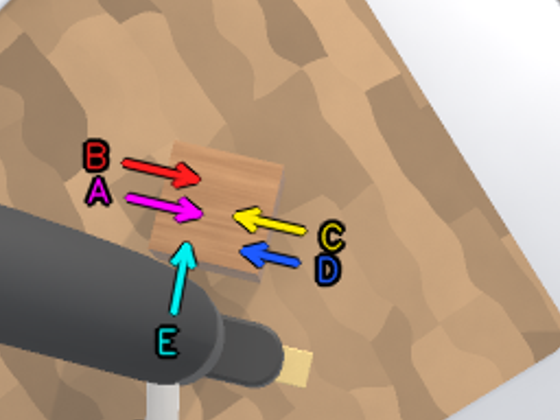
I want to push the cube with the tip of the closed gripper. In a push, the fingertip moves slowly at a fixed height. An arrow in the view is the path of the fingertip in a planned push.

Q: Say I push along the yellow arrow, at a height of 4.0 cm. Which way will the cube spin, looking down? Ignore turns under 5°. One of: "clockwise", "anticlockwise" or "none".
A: none
